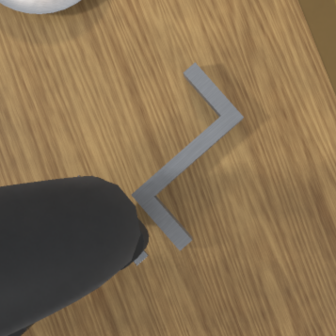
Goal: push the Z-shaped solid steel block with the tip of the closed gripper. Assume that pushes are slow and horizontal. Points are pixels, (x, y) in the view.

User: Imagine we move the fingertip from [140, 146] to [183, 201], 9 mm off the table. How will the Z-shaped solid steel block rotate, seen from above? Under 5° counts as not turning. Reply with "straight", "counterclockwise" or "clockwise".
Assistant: counterclockwise

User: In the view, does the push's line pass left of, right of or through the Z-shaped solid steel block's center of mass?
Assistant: Left of it

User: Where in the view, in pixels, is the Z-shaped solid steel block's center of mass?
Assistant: [188, 156]

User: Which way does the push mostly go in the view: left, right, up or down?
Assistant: down
